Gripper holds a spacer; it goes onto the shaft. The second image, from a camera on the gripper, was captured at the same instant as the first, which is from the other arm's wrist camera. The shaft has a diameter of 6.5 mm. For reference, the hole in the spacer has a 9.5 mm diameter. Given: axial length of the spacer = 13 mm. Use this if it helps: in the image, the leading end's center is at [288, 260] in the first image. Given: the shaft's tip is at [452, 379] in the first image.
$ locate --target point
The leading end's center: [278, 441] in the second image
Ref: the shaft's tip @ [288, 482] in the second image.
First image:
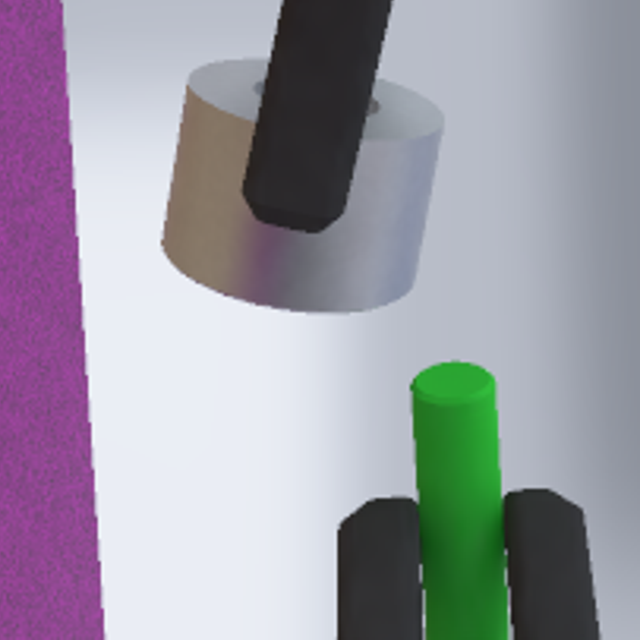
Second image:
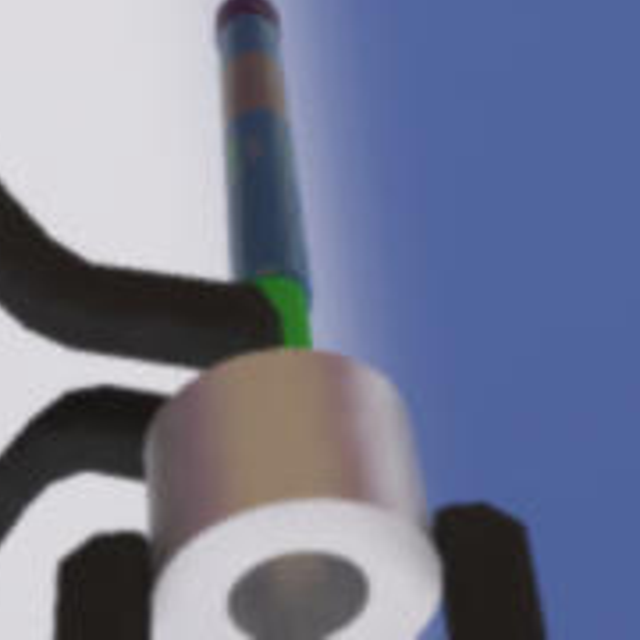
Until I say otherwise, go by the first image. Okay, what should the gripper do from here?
Tilt the spacer's rear end 13° left, pivoting on its leading end. Shift the spacer 11.7 mm right. Then push it straight on.
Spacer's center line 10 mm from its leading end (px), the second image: [293, 563]
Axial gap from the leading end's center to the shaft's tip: 10.5 mm
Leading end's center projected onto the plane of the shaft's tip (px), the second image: [270, 354]
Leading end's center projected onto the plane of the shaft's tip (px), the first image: [298, 391]
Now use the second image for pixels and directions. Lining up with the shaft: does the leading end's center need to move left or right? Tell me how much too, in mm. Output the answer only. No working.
Right, 0.5 mm
